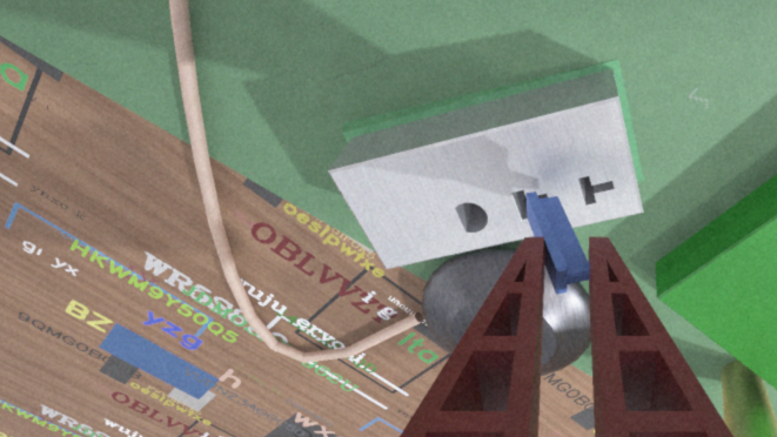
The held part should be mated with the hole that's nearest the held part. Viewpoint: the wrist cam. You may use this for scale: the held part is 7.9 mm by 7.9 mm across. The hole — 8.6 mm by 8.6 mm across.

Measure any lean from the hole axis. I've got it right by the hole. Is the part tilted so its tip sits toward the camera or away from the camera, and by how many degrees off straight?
Tip toward the camera, 5°

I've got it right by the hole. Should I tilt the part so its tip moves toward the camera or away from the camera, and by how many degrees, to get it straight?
Tip away from the camera, 5°

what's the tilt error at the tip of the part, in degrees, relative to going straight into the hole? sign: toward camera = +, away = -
+5°

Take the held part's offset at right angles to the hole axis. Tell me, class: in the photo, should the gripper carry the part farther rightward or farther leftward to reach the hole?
It should carry it farther leftward.

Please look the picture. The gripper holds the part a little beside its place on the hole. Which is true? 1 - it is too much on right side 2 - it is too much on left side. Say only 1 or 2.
1

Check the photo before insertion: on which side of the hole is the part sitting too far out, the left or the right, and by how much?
The right, 2.3 mm

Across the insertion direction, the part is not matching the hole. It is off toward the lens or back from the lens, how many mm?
Toward the lens, 4.1 mm.

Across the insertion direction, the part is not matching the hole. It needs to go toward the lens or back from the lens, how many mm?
Back from the lens, 4.1 mm.

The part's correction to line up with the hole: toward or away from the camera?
Away

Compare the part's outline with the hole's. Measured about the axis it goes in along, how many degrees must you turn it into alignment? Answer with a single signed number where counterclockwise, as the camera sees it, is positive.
+15 degrees

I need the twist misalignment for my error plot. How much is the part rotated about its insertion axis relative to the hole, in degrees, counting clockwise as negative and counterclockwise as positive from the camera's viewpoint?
-15°

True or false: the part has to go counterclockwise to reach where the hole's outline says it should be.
True.

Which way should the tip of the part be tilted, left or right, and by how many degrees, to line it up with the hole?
Right, 17 degrees

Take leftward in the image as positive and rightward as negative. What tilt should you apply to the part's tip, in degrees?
-17°
